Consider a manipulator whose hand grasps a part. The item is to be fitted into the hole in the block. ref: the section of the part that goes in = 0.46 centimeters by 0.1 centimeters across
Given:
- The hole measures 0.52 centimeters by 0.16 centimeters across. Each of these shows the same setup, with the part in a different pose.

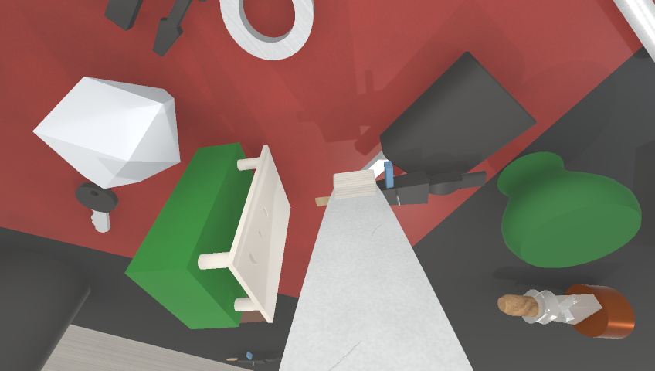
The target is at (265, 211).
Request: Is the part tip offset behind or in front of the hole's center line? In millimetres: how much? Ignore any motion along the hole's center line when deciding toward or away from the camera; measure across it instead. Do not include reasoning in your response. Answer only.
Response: 5.3 mm behind

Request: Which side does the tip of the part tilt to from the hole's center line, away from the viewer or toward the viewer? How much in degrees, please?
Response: 2 deg toward

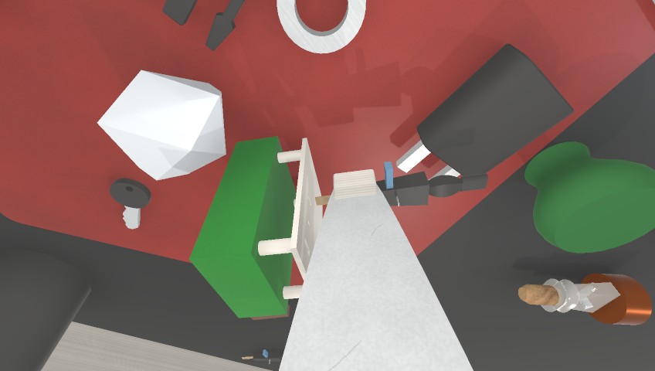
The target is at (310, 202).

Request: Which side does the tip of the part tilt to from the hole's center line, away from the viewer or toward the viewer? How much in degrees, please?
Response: 0 deg

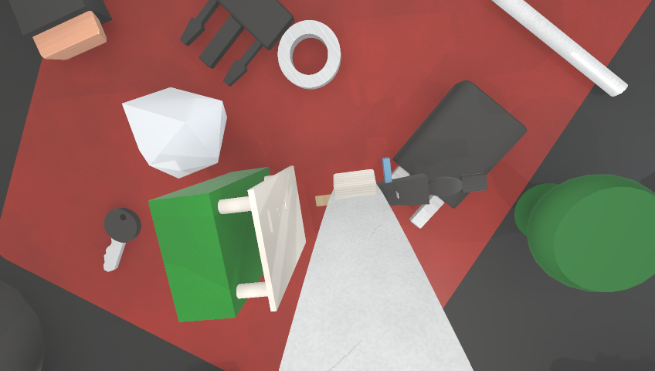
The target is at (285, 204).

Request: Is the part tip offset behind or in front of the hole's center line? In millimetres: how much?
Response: 0.2 mm in front

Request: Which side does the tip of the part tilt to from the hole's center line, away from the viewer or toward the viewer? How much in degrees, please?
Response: 0 deg
